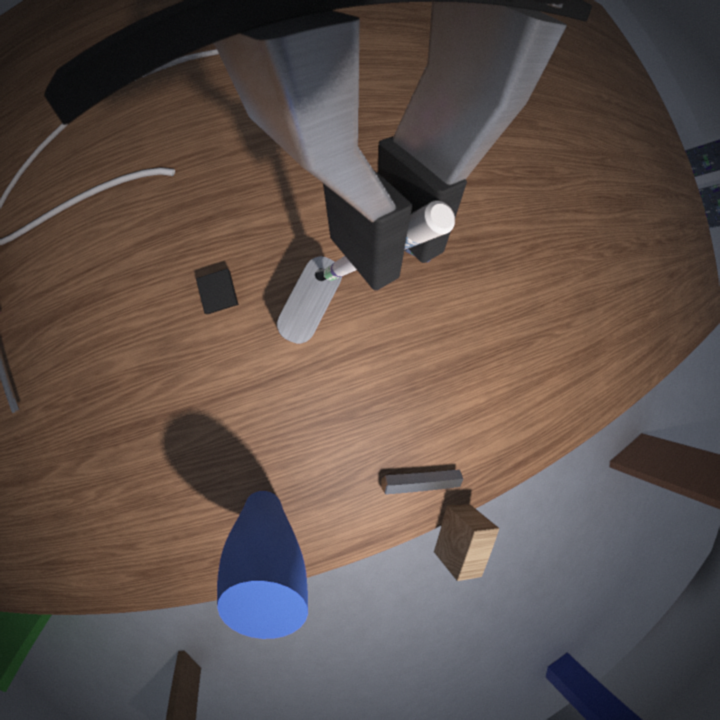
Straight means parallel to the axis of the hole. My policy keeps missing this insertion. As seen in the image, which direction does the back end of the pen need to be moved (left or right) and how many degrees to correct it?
Left, 3 degrees
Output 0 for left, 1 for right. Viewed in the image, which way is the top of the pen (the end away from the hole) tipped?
1
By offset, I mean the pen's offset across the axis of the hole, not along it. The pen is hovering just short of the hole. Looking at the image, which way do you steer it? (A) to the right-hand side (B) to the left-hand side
B
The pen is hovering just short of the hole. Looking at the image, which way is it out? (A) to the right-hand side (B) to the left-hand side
A
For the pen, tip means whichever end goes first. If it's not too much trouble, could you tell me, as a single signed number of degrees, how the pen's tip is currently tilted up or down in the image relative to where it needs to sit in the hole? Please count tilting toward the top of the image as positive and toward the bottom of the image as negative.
+4°
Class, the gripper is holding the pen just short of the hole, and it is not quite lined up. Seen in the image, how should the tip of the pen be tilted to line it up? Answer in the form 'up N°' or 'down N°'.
down 4°
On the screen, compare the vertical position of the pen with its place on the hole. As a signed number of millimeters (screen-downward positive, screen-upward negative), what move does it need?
-1.8 mm
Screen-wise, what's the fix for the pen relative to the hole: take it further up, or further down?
Take it further up on the screen.
